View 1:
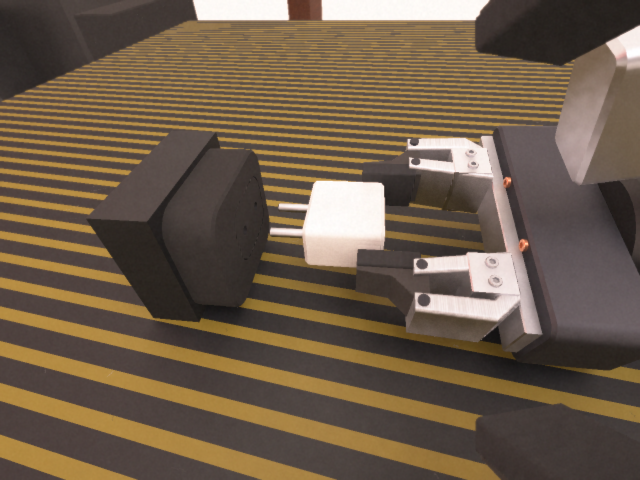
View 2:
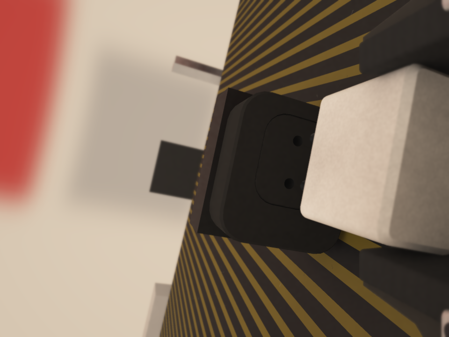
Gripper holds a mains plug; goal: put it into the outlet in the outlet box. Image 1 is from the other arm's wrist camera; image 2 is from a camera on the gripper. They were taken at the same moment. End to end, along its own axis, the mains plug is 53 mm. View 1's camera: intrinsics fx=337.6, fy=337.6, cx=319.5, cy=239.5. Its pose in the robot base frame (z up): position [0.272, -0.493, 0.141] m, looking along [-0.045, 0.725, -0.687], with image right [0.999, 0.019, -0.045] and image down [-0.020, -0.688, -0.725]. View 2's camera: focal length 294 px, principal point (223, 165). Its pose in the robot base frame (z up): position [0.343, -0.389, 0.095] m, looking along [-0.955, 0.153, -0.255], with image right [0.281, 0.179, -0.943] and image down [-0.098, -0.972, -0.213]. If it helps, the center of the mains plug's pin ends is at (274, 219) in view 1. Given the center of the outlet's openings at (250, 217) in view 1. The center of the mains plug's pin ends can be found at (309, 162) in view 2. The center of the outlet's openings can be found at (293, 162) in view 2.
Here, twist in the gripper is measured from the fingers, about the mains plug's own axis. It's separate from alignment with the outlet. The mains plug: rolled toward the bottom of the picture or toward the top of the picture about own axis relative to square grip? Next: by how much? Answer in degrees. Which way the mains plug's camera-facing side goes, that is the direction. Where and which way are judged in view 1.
12.7° up
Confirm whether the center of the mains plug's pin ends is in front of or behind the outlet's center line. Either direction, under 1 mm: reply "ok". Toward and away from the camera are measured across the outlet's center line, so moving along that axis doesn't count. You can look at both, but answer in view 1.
ok
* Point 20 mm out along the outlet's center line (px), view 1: (289, 219)
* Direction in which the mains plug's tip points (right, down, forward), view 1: [-0.99, -0.05, 0.12]
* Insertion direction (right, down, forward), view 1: [-0.99, -0.06, 0.12]
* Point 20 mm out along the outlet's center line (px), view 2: (320, 162)
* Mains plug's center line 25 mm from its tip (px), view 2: (352, 161)
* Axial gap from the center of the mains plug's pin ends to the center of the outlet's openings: 12.3 mm
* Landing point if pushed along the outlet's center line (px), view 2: (294, 162)
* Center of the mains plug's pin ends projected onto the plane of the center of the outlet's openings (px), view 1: (250, 218)
